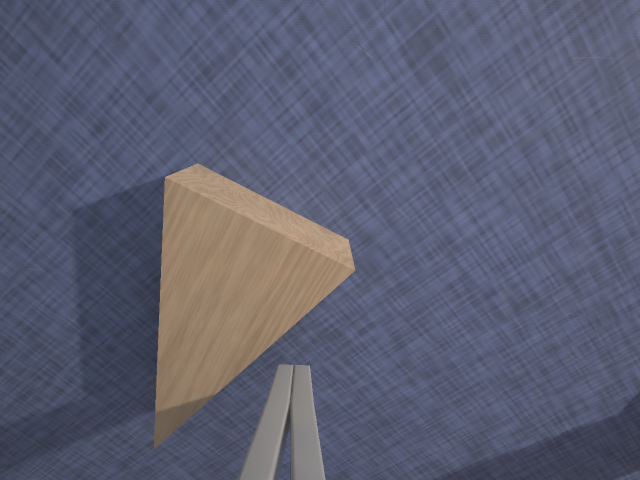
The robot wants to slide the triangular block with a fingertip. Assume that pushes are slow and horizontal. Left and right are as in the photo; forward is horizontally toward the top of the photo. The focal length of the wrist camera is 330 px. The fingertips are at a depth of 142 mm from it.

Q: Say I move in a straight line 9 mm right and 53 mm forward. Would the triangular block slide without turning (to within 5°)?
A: No.

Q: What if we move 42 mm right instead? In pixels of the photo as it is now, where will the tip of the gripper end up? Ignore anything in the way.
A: [391, 377]

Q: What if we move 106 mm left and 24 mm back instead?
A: [62, 418]
